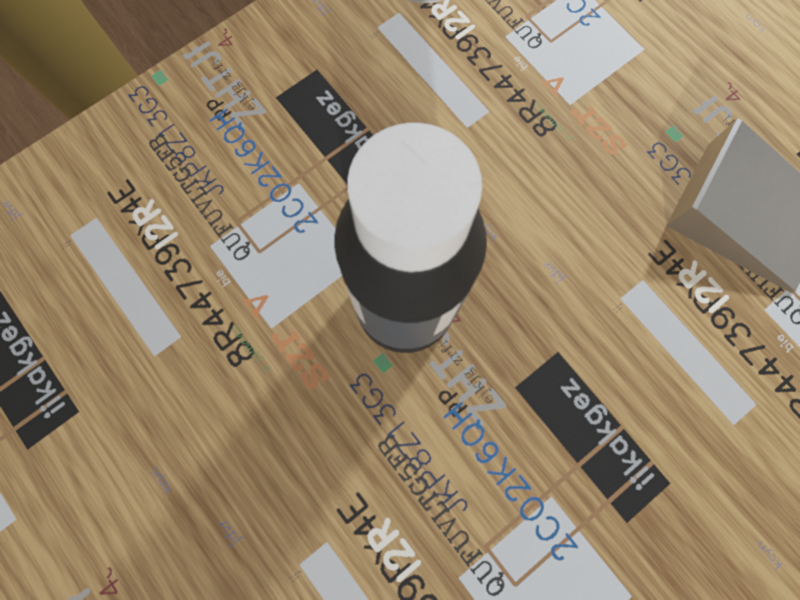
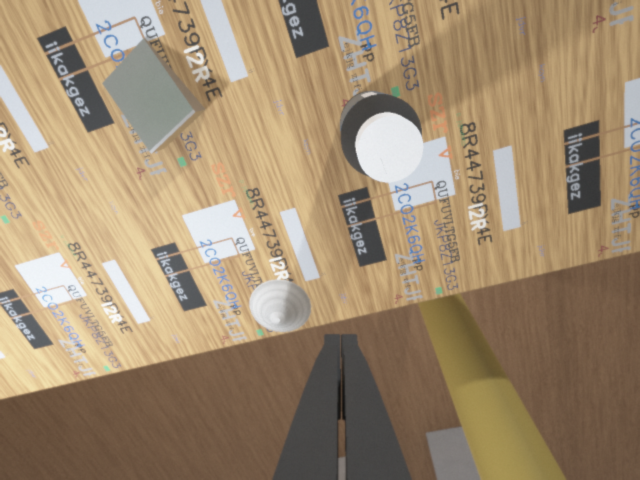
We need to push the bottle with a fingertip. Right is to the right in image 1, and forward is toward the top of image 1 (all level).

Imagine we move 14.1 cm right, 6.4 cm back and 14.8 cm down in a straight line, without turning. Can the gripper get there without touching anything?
Yes
